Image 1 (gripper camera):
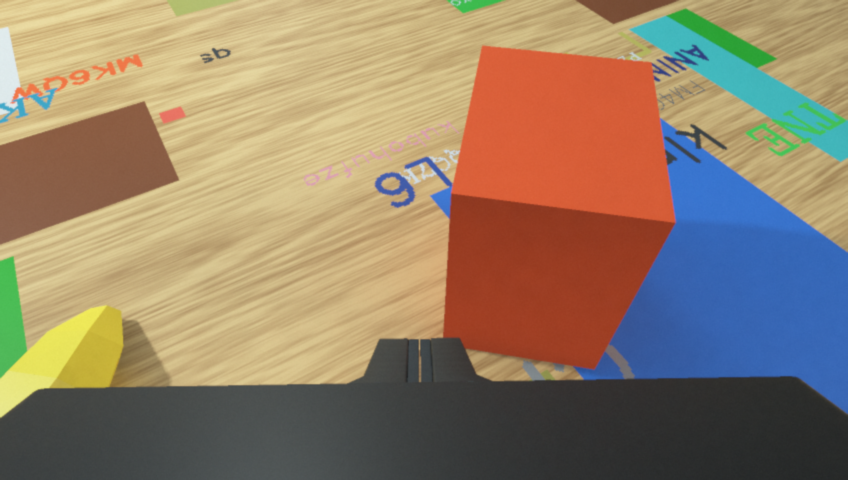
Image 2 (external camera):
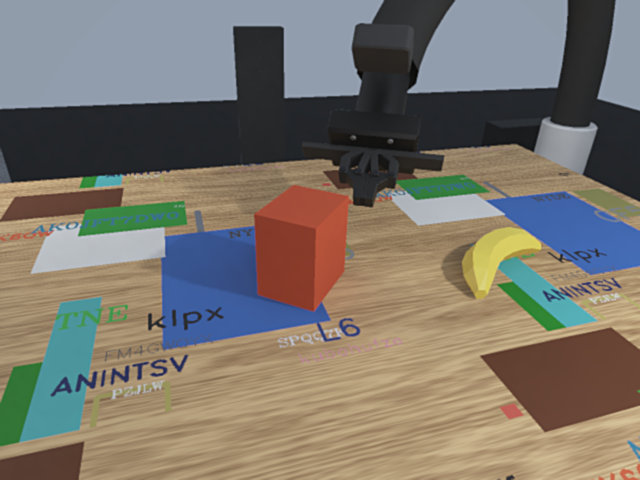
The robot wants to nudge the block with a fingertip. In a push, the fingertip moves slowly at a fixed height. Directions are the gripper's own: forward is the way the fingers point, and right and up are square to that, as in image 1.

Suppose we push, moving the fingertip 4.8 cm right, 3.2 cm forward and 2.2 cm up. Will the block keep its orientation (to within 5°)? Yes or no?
No

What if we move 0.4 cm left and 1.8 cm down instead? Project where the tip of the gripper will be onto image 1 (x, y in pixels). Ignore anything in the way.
(401, 438)

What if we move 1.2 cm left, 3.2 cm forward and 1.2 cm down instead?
(376, 351)

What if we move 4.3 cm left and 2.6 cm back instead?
(176, 447)

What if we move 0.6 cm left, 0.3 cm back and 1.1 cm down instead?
(394, 422)

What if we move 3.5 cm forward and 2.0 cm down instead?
(419, 370)

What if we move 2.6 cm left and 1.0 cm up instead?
(301, 331)

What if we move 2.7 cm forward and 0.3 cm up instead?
(419, 309)
